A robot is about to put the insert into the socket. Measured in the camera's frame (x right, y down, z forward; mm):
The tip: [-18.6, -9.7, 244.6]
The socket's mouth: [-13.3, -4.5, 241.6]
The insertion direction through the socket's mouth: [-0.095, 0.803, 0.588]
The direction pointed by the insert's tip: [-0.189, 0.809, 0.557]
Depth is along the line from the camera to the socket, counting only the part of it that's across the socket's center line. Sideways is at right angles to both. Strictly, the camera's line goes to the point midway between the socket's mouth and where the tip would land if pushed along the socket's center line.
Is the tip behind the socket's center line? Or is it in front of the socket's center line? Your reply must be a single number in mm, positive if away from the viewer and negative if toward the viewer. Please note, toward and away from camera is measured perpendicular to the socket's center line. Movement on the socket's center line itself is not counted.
5.6
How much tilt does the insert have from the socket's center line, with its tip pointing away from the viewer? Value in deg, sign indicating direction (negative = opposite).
-2
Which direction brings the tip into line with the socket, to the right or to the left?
right
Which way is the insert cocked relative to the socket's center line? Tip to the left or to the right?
left
